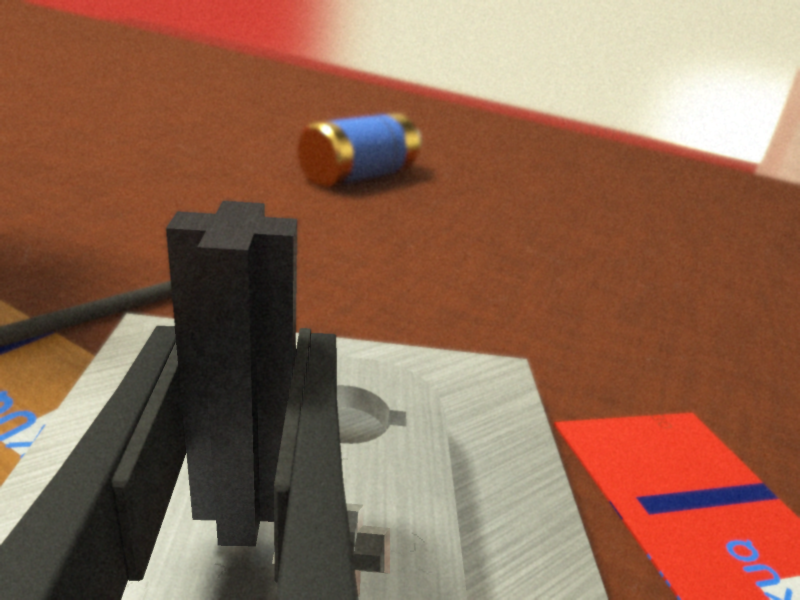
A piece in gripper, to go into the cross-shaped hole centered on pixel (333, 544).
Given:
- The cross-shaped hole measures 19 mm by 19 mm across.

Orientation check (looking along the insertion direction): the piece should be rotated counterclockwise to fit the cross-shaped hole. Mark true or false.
False

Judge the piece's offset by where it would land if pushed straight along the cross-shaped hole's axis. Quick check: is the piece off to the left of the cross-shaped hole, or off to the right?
It's off to the left.

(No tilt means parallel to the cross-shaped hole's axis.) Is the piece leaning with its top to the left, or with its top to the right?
Top to the left

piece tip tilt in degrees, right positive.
3

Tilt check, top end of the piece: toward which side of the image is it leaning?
Left
